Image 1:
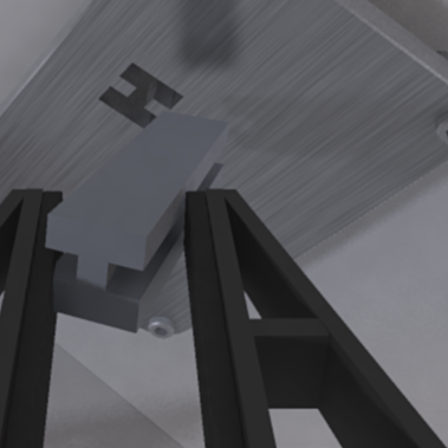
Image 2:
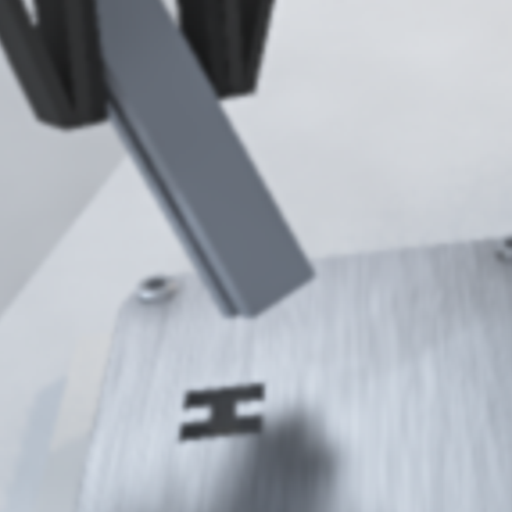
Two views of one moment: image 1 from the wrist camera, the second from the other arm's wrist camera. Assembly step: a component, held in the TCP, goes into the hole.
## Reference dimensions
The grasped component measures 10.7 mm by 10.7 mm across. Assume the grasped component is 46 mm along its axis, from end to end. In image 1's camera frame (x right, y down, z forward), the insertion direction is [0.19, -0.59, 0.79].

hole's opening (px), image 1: (140, 97)
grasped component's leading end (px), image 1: (192, 148)
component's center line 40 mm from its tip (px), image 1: (112, 248)
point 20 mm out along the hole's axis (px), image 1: (118, 178)
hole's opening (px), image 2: (222, 411)
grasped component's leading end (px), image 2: (269, 297)
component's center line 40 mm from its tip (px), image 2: (121, 35)
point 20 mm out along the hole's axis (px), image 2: (196, 287)
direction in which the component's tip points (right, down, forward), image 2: [0.45, 0.87, 0.21]
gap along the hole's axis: 12.6 mm
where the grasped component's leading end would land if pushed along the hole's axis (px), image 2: (283, 373)
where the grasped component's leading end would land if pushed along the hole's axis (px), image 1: (200, 98)
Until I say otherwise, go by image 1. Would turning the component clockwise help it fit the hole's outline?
Yes.
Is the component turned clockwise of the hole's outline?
No.
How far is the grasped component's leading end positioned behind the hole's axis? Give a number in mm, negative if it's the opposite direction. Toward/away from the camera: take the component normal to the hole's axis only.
-2.8
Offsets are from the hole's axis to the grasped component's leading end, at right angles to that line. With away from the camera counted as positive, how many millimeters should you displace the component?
2.8 mm
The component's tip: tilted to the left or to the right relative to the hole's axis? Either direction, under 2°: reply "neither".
right
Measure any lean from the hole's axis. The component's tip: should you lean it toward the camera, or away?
toward
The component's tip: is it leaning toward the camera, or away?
away
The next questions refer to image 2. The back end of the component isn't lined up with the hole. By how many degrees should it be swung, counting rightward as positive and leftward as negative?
+18°
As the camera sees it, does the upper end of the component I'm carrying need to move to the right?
Yes
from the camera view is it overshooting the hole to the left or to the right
to the right
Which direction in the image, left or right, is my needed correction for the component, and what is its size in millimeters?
Left, 9.0 mm
